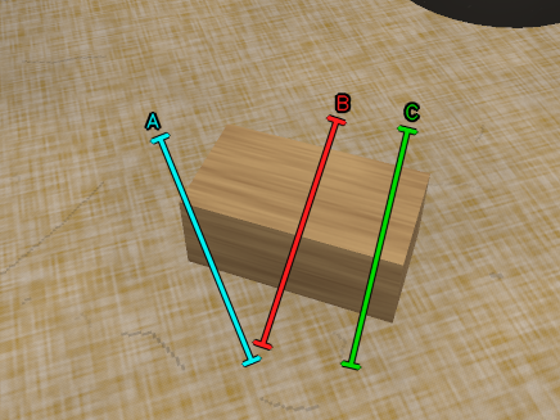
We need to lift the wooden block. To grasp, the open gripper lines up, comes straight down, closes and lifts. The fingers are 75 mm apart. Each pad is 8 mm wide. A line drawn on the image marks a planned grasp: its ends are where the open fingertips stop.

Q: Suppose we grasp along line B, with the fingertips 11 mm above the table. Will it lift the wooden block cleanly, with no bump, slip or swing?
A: Yes.
